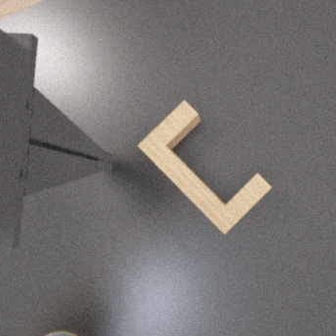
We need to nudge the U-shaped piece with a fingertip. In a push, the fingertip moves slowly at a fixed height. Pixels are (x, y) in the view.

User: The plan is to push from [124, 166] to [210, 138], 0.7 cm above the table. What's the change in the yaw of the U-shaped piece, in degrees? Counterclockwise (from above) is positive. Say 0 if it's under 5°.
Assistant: -47
